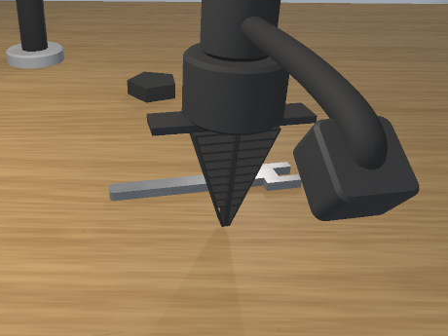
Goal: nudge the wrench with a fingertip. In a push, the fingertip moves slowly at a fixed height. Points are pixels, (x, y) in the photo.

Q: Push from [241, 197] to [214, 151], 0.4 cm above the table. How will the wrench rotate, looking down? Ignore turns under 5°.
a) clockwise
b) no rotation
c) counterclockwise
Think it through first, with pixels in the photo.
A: In the photo, it goes mostly up.
The center of mass is at [213, 182].
The push's line passes right of the center of mass.
Pushing up, right of the center of mass, turns it counterclockwise.
Answer: c
